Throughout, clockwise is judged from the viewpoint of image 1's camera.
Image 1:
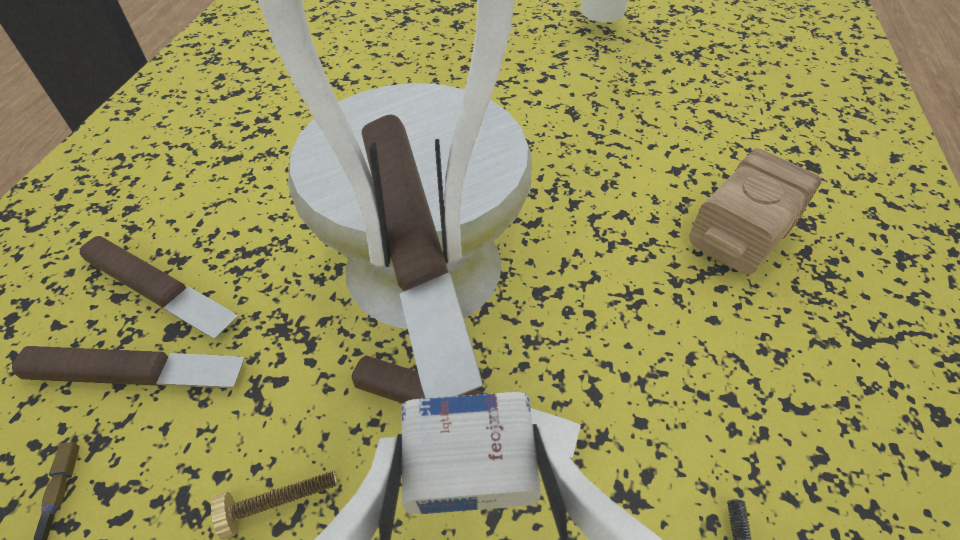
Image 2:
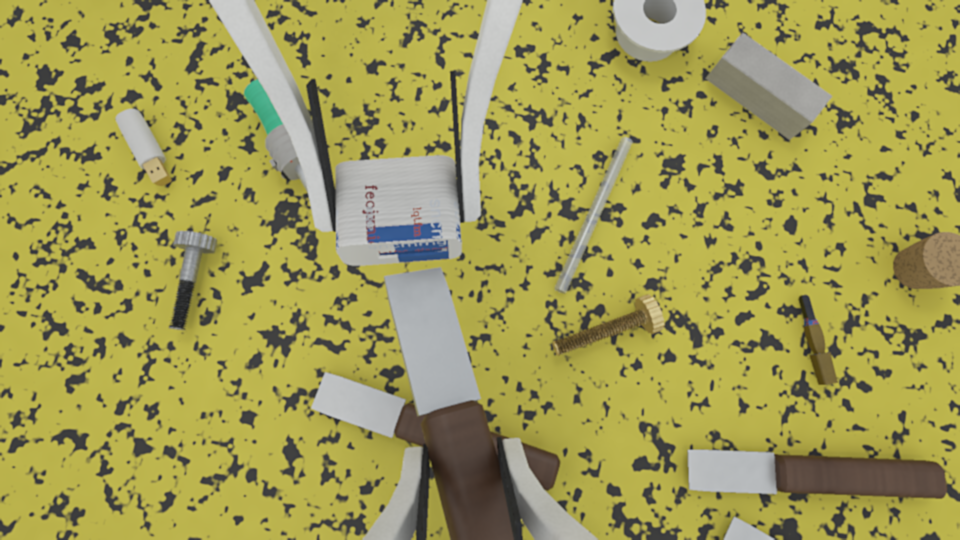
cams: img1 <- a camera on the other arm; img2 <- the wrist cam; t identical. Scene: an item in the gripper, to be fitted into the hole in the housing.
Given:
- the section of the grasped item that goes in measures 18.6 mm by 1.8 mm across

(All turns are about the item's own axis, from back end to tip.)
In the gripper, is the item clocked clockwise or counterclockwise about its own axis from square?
counterclockwise
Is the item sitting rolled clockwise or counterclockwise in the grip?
counterclockwise
